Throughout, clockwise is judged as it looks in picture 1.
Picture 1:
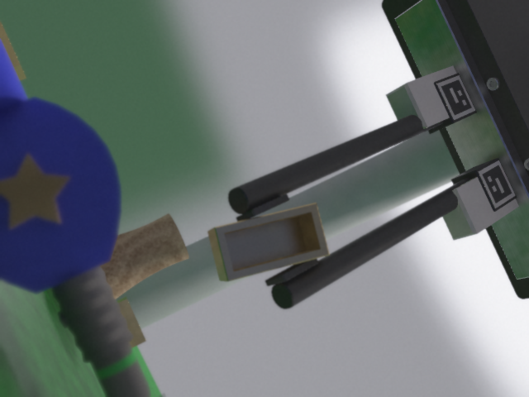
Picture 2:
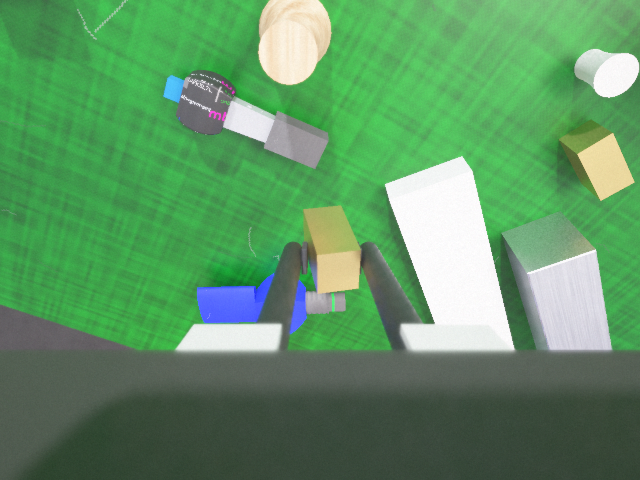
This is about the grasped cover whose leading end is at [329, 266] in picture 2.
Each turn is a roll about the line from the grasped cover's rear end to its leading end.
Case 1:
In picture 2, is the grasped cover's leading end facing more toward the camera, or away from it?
away
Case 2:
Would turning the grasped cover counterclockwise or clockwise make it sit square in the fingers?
counterclockwise
